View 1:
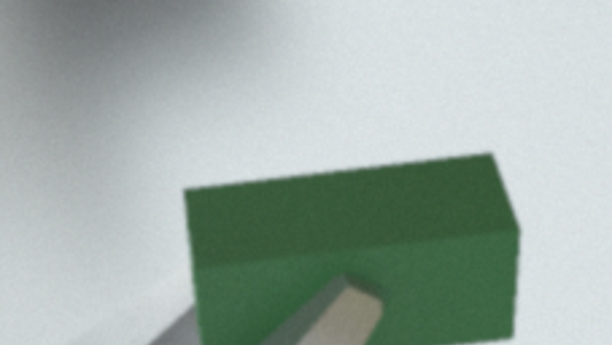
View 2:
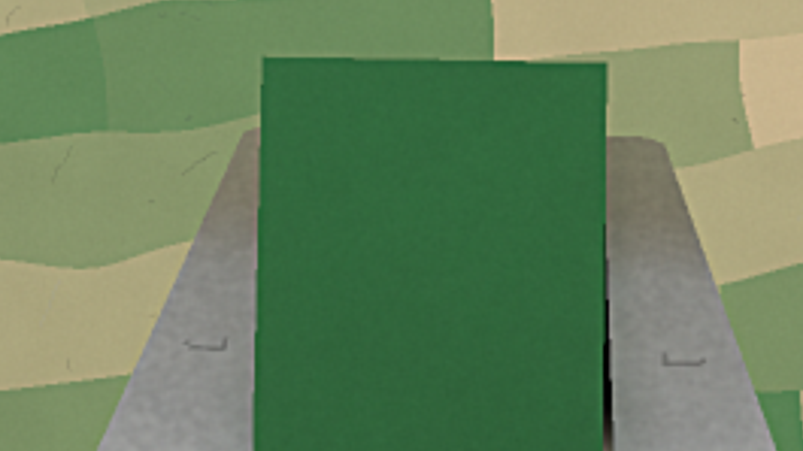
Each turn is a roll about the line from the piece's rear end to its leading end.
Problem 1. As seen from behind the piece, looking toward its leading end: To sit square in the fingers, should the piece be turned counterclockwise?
no
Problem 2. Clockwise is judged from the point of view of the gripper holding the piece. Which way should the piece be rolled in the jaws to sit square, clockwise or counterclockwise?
clockwise
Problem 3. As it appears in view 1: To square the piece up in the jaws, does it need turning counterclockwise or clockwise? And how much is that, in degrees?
counterclockwise, 2°
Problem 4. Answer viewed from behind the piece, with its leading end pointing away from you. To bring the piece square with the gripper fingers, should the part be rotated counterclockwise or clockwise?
clockwise
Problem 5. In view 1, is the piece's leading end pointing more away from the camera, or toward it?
toward
